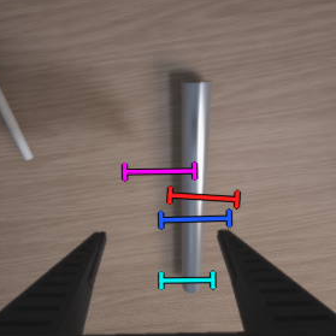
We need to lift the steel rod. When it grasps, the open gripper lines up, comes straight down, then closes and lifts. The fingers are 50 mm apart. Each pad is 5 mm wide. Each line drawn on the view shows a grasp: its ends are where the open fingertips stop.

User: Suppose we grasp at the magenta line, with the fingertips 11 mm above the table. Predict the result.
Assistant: A finger hits the steel rod on the way in.
